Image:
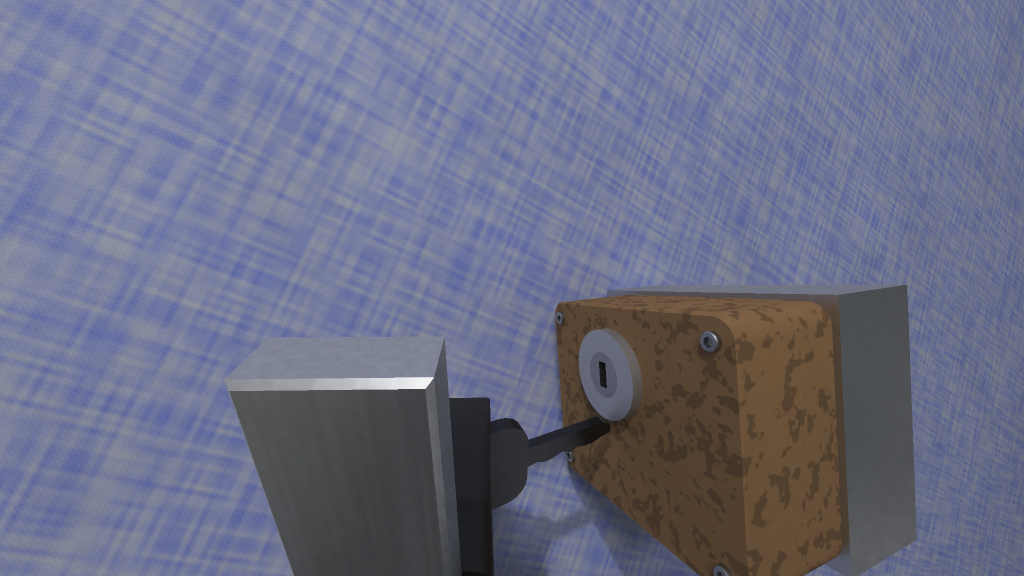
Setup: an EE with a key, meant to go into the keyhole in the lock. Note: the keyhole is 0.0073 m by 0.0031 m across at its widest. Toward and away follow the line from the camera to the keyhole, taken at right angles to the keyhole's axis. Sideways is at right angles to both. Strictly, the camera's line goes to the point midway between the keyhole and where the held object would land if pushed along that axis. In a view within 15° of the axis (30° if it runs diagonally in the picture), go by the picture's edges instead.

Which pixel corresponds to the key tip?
x=607, y=425

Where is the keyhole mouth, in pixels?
x=602, y=374

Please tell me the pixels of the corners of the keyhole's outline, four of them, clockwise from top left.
x=598, y=360, x=605, y=363, x=607, y=388, x=600, y=385

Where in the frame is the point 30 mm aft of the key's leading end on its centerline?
x=510, y=460

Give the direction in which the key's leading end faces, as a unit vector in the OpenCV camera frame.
[0.91, -0.16, 0.38]

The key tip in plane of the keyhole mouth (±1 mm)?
yes

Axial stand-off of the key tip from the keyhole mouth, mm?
0 mm

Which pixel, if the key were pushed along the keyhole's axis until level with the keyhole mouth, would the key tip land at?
x=608, y=425

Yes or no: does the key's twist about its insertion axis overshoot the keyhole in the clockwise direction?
Yes

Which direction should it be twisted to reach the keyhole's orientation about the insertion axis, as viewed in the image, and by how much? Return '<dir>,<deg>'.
counterclockwise,22

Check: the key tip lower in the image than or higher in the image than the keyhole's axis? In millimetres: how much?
lower, 14 mm

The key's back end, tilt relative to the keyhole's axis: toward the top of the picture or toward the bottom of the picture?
down

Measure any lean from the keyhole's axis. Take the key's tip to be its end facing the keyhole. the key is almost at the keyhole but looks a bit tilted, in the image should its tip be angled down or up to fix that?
its tip should be angled down.

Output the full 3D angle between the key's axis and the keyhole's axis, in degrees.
4°
